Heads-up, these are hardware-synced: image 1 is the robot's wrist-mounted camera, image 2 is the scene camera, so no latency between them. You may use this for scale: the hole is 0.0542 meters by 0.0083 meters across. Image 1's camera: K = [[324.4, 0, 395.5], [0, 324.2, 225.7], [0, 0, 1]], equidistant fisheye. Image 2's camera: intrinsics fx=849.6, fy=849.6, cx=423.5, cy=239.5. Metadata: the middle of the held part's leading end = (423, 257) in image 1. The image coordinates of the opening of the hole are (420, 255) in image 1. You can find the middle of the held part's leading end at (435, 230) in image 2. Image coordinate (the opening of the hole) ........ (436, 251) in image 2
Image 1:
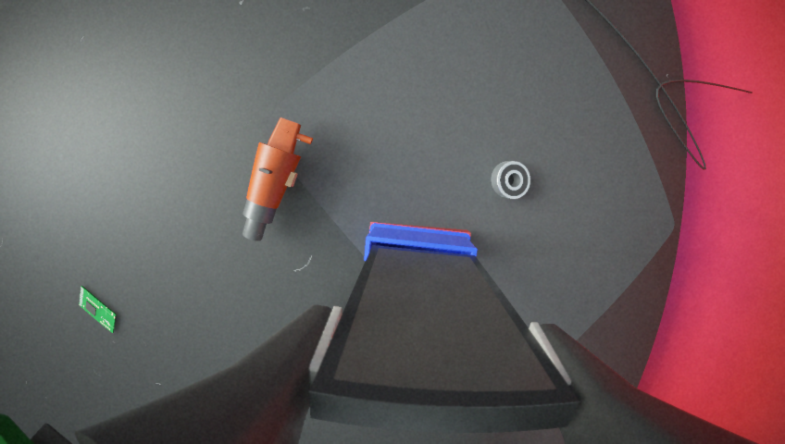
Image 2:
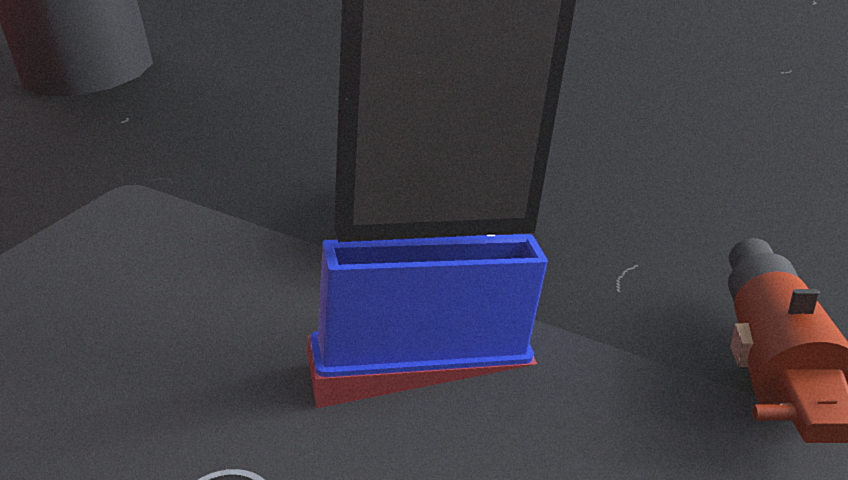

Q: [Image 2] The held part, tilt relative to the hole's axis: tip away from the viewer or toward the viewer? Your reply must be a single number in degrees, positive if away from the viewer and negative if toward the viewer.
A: -1

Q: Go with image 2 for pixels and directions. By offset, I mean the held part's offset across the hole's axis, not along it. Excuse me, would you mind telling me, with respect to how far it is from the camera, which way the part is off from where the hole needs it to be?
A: Too near the camera

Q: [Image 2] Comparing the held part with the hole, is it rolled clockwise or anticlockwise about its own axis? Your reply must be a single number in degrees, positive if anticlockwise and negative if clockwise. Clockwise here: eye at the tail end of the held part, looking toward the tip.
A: 0
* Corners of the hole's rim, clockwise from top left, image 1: (371, 241), (471, 252), (469, 267), (369, 256)
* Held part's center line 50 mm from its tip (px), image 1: (429, 293)
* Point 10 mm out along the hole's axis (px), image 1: (421, 259)
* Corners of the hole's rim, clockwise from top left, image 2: (334, 245), (525, 239), (535, 256), (338, 263)
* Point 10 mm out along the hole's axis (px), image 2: (440, 219)
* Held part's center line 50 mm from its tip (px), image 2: (455, 47)
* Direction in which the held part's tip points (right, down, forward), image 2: [-0.08, 0.85, 0.52]
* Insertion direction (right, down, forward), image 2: [-0.11, 0.84, 0.53]
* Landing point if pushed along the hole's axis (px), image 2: (432, 252)
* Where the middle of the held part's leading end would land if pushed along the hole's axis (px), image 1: (422, 253)

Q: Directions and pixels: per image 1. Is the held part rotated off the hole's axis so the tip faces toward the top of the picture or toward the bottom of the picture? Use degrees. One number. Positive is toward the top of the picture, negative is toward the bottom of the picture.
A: +1

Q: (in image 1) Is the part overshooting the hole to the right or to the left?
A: right

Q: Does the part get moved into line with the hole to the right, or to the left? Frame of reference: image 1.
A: left

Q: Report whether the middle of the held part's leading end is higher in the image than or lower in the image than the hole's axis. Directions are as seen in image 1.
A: Higher
